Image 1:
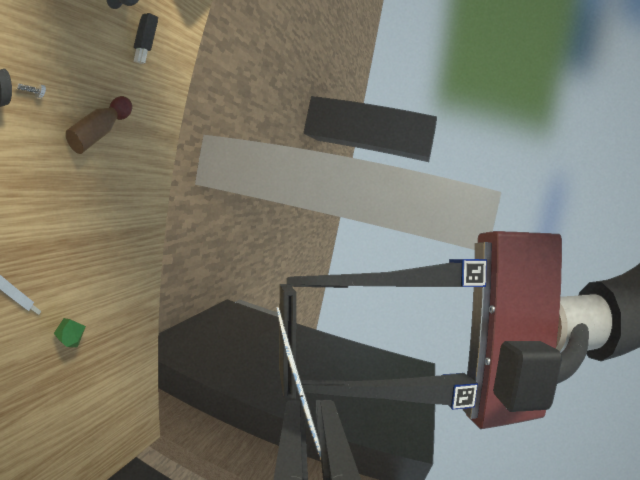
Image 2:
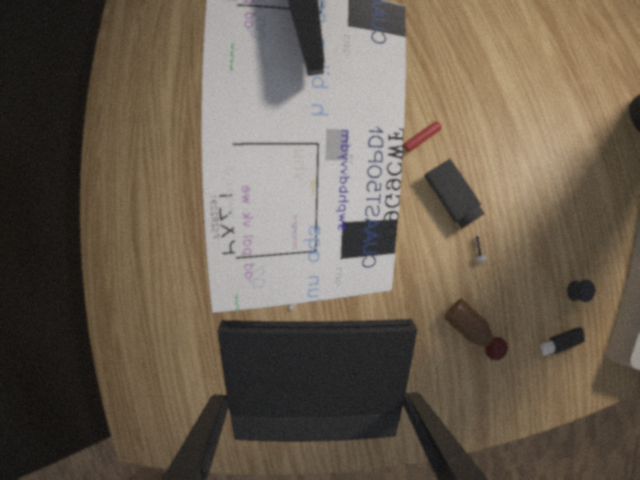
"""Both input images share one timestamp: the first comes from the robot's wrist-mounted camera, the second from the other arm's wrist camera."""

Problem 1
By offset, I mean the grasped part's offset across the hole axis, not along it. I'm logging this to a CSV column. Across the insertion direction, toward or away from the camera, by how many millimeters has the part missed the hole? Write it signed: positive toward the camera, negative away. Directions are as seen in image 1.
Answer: -3.3
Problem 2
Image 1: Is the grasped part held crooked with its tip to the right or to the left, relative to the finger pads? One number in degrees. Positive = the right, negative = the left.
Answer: -5
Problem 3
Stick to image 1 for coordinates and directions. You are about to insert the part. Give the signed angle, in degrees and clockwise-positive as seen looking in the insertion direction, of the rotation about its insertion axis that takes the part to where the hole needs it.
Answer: +16°
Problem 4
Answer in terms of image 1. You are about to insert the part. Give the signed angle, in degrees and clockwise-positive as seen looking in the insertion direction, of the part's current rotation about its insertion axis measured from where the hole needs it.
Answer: -16°
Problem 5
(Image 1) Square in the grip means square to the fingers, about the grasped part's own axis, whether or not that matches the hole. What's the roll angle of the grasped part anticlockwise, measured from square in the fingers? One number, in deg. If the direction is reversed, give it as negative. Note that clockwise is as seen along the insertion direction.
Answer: 16
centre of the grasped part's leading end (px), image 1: [292, 357]
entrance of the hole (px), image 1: [289, 347]
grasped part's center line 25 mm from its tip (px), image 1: [296, 373]
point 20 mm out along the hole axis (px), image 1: [293, 358]
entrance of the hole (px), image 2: [318, 326]
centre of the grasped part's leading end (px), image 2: [307, 301]
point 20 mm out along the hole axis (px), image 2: [320, 263]
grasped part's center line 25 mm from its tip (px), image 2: [309, 215]
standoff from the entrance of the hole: 8.5 mm
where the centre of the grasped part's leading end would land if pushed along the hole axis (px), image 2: [307, 327]
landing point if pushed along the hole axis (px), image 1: [290, 353]
